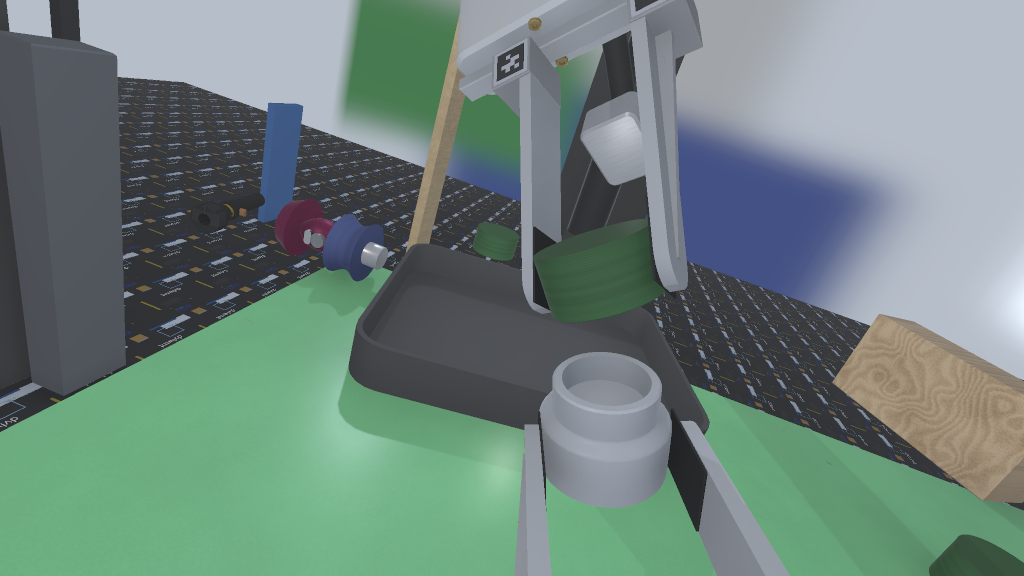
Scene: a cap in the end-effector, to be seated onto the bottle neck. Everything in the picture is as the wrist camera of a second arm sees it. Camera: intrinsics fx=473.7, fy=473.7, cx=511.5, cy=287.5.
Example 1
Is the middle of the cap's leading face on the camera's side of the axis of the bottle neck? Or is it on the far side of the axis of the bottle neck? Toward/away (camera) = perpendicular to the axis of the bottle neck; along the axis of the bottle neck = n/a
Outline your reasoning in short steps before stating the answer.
Leading end at (609, 298), bottle neck at (606, 378)
Gap along the axis ≈ 15.9 mm
Pushed straight on, it lands at (606, 344)
Its miss has a component of 33.9 px away from the camera
Scale that way ≈ 1.77 px/mm
Offset = 33.9 / 1.77 = 19.2 mm
Answer: far side
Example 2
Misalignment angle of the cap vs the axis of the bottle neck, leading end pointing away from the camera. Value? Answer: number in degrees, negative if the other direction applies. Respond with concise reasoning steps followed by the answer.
If it were straight, the cap would be seen about 66° from end-on
It's seen about 75° from end-on
Its rear end leans 75 - 66 = 9° away from the camera, so its leading end points towards the camera
Answer: -9
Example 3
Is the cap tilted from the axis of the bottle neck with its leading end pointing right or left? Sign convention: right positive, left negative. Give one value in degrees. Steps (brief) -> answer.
Leading end at (609, 298)
10 mm back along its center line: (599, 267)
If it were straight, that would be at (610, 267)
The difference has a component of 11.1 px left
At about 3.43 px/mm, that's 11.1 / 3.43 = 3.2 mm
Its rear end leans asin(3.2 / 10) = 19° that way, so its leading end points right
Answer: +19
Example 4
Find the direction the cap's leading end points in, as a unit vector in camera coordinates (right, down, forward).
[0.32, 0.93, 0.19]
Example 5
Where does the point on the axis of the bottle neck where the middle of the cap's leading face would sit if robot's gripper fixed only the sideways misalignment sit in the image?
(609, 328)
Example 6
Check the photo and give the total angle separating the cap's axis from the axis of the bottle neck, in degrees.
20°
